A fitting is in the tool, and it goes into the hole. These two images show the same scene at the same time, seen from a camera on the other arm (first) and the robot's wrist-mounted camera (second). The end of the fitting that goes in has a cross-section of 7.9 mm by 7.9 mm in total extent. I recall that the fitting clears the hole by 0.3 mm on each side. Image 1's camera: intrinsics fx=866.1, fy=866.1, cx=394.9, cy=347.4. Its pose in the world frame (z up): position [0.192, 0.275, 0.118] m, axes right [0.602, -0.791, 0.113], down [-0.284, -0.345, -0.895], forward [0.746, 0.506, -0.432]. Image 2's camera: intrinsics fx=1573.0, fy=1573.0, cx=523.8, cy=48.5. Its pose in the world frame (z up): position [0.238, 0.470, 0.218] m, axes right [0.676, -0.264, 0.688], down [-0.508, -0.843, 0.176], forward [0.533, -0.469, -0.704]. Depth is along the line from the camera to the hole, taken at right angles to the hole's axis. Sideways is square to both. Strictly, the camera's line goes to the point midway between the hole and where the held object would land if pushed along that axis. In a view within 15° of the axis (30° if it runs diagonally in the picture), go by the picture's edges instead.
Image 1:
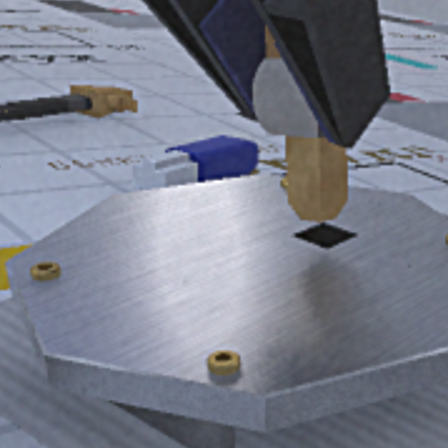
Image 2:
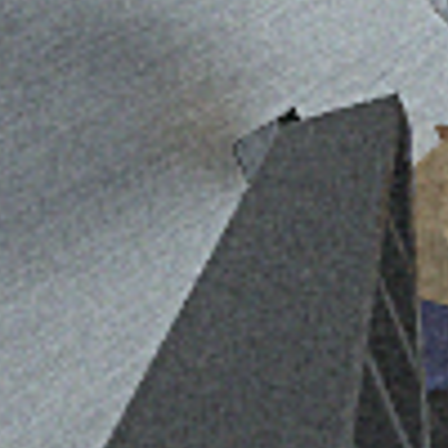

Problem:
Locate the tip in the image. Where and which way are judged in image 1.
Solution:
[318, 219]

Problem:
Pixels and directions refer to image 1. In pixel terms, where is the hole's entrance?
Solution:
[325, 235]

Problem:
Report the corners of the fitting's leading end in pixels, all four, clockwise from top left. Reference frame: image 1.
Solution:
[300, 219], [316, 216], [335, 218], [319, 222]

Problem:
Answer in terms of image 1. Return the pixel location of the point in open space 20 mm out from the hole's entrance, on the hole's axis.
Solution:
[325, 132]

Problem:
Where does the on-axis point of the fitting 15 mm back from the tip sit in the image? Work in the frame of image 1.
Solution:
[316, 136]

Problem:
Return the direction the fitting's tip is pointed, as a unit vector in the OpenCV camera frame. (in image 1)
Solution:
[0.00, 0.94, 0.33]

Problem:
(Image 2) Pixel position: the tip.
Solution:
[276, 189]

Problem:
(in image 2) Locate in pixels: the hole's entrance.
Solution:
[276, 156]

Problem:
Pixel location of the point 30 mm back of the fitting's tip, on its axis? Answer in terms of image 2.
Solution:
[428, 217]

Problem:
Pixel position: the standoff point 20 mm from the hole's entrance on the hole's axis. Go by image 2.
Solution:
[363, 207]

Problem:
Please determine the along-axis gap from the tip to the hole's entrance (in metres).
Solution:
0.0046 m

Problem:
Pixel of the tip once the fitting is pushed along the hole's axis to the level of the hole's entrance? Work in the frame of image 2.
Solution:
[258, 177]

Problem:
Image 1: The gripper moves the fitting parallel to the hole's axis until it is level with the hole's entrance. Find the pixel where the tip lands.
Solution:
[318, 241]

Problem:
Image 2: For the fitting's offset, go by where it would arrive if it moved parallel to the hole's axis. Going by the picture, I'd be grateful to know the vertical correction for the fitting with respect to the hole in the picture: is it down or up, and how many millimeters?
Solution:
Up, 3.3 mm

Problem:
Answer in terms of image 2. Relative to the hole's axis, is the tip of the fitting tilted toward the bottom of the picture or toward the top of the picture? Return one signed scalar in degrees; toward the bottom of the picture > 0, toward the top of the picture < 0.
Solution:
11

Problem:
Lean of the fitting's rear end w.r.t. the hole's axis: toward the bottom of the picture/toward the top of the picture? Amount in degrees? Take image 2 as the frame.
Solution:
Up, 11 degrees
